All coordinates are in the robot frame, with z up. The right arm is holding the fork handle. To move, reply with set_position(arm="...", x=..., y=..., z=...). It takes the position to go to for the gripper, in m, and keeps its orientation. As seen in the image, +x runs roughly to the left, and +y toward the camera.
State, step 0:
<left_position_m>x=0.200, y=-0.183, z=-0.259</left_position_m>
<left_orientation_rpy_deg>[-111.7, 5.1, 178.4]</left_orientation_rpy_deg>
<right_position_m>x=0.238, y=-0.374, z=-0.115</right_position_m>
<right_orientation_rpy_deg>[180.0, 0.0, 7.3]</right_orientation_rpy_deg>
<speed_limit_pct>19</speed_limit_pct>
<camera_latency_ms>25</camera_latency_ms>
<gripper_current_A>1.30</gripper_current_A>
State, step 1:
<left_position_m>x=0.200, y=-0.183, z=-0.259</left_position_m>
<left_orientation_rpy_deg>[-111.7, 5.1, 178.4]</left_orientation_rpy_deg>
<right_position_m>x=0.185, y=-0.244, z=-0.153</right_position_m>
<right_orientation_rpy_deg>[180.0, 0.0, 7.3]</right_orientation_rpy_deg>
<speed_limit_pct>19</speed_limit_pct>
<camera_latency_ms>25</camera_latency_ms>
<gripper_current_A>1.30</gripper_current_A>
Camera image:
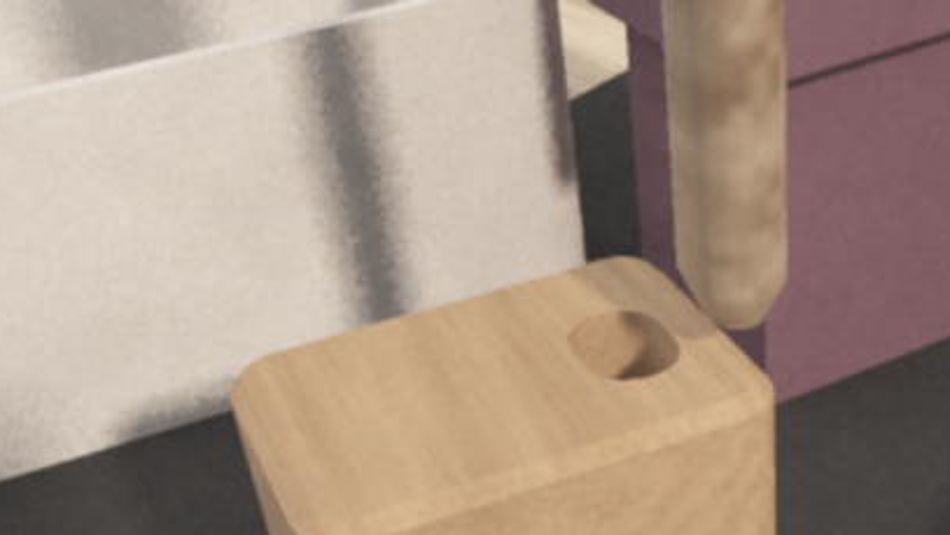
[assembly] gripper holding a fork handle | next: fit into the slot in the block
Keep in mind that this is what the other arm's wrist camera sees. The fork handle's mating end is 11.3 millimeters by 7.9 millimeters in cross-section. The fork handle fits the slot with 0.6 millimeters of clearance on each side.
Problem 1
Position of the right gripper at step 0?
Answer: x=0.238, y=-0.374, z=-0.115
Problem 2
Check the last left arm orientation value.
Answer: [-111.7, 5.1, 178.4]
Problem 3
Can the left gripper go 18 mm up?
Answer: set_position(arm="left", x=0.200, y=-0.183, z=-0.241)
